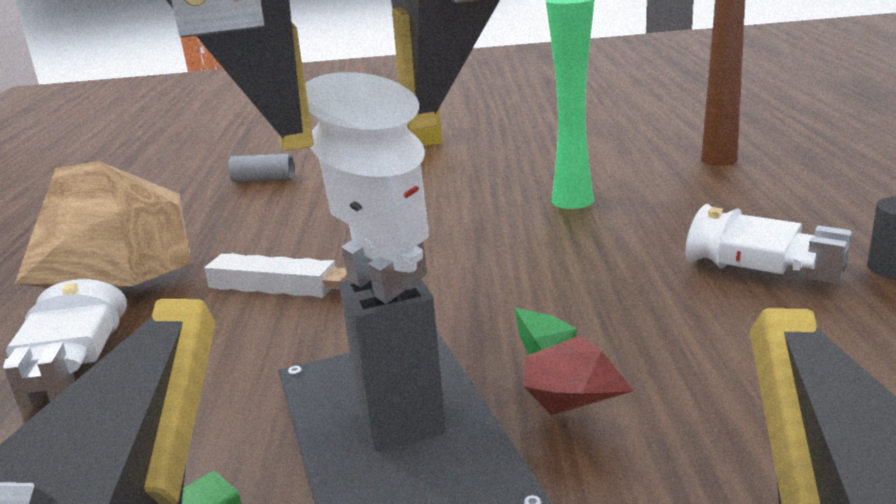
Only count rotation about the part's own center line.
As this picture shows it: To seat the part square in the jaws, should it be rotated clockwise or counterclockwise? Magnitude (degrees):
Clockwise, 27 deg
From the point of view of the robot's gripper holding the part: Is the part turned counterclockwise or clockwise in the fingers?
Counterclockwise
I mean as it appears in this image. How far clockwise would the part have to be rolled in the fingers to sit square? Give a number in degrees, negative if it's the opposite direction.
27
